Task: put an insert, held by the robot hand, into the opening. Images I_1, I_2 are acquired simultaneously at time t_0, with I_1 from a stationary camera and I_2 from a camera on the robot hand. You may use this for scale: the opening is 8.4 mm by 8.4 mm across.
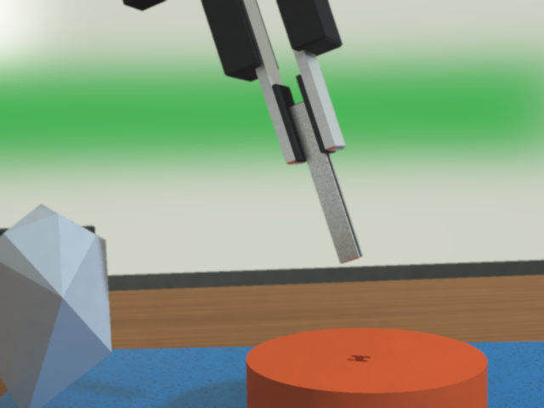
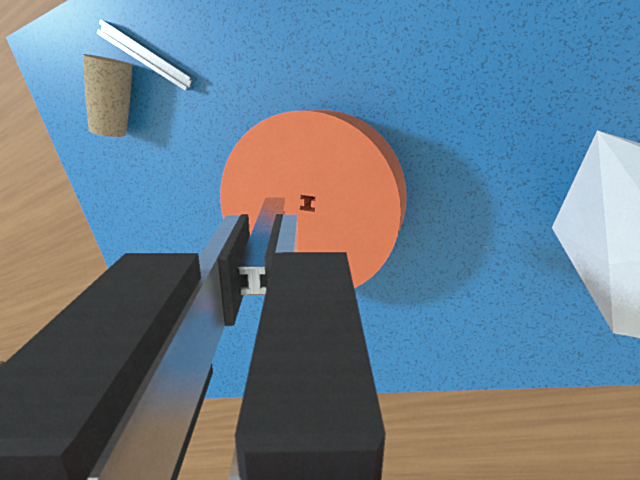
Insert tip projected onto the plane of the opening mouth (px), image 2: (308, 186)

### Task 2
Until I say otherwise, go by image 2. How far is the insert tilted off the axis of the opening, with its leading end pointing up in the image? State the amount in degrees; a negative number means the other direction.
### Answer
2
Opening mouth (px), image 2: (307, 203)
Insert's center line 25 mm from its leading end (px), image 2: (269, 226)

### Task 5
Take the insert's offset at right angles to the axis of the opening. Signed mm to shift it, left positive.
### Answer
1 mm

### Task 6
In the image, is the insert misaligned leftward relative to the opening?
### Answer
No
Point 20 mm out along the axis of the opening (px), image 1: (358, 311)
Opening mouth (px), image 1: (358, 358)
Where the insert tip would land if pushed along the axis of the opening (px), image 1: (352, 364)
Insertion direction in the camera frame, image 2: [0.30, -0.32, 0.90]

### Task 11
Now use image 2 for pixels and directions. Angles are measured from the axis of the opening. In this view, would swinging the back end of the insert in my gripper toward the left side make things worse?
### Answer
No

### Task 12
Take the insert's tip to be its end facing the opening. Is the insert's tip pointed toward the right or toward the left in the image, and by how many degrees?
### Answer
Toward the left, 18°
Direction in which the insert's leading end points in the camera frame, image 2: [-0.02, -0.38, 0.93]
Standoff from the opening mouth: 43 mm

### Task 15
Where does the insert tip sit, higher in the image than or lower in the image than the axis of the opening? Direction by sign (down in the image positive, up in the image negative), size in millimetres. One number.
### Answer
-9

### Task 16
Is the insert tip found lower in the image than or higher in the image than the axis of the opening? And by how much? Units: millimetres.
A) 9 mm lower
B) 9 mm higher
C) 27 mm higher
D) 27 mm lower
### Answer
B
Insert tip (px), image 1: (351, 260)
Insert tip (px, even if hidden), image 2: (275, 206)
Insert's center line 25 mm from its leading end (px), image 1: (332, 201)
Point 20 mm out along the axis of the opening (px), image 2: (294, 213)
